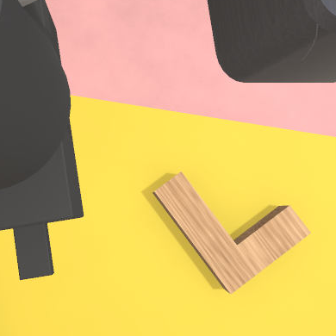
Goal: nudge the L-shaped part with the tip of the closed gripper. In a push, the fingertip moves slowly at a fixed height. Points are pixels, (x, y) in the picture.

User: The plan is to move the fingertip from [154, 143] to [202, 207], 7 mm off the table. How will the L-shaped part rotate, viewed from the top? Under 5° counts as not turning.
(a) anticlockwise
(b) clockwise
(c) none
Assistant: c

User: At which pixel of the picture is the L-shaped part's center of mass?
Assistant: [225, 233]
